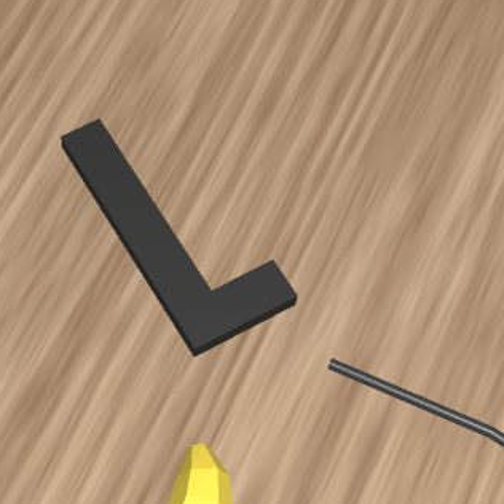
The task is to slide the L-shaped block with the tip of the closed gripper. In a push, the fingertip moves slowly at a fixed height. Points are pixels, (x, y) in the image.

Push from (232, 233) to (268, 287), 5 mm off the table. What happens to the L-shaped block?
It slides, and turns clockwise by about 10° (seen from above).
